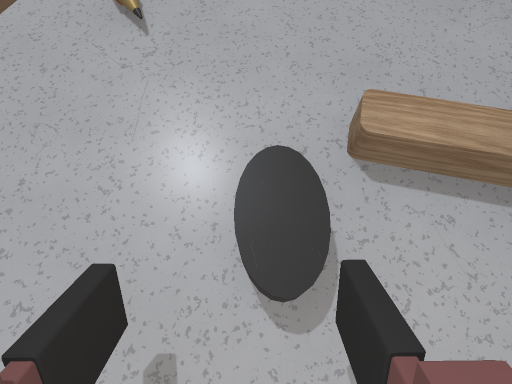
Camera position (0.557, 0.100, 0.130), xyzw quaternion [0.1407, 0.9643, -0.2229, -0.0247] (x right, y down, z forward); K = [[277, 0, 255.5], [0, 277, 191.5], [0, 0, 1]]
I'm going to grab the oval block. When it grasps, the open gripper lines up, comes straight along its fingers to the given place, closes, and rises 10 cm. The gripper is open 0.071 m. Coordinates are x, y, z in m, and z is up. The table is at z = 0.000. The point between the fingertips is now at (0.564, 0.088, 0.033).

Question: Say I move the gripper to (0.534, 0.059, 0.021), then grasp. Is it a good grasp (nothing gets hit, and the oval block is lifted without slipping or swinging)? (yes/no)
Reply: yes

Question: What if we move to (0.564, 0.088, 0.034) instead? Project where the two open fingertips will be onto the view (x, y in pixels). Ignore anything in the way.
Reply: (121, 294) and (339, 291)

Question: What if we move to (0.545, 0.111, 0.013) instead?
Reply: (204, 348) and (398, 346)
